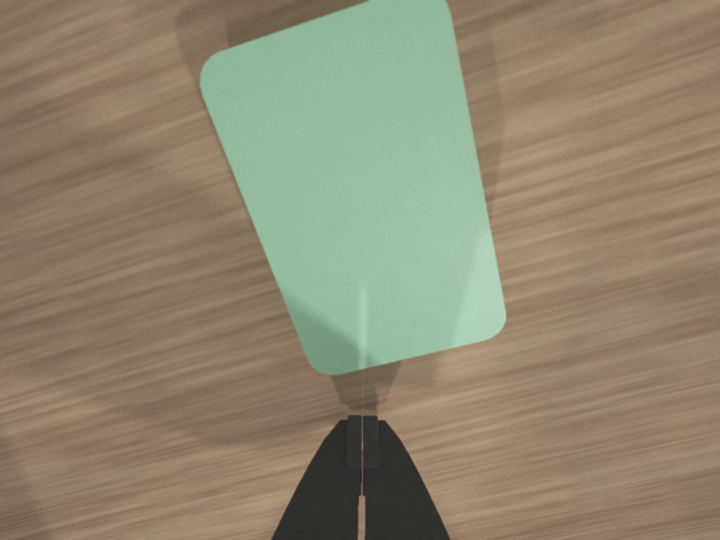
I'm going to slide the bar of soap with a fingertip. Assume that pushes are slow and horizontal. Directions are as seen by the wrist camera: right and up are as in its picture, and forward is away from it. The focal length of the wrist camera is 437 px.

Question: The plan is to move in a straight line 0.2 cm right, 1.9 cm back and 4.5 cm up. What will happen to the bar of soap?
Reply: It slides along with almost no turn.
